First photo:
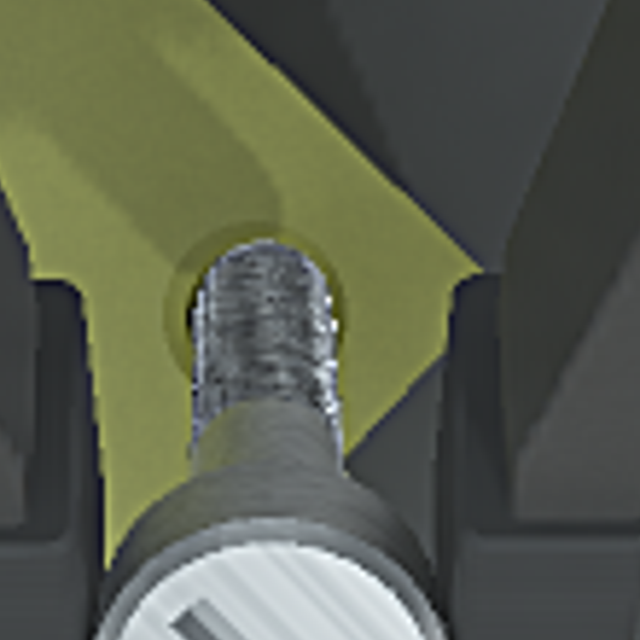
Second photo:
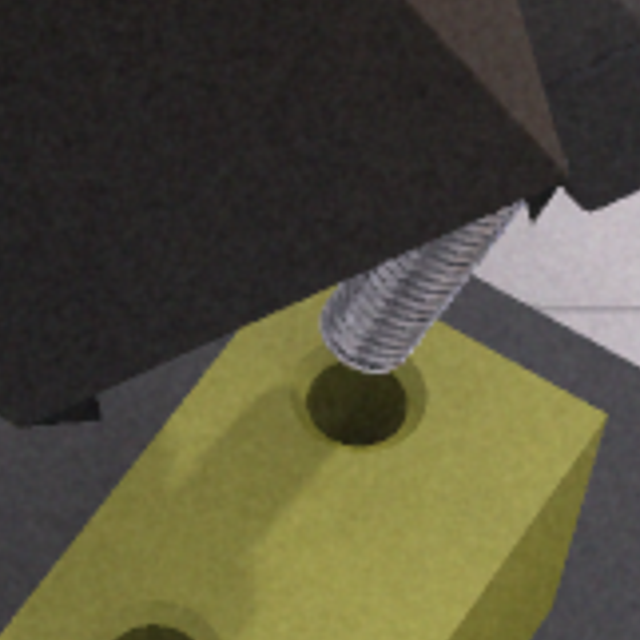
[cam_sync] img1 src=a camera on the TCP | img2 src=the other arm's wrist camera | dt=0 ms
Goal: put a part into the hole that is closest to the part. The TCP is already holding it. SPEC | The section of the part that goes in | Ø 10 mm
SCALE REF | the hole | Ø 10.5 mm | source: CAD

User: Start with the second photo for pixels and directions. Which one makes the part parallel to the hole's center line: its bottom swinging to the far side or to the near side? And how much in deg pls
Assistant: far side, 6.9 degrees

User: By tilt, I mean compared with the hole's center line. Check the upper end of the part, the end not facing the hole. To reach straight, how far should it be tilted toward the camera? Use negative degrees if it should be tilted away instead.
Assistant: 6.9°

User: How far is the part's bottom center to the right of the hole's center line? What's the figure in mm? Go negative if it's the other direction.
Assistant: -1

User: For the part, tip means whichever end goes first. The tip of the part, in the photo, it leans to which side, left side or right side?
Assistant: left

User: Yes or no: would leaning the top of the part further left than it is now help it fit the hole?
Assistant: yes
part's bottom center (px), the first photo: [264, 304]
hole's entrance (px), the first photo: [254, 315]
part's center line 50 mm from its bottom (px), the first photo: [268, 570]
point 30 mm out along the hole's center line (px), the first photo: [254, 298]
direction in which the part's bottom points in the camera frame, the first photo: [0.01, -0.49, 0.87]
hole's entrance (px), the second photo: [358, 394]
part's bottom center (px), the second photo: [362, 335]
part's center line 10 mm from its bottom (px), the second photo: [404, 279]
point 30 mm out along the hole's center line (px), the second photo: [385, 227]
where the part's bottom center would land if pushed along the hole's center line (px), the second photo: [353, 388]
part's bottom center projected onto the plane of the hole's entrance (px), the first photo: [263, 310]
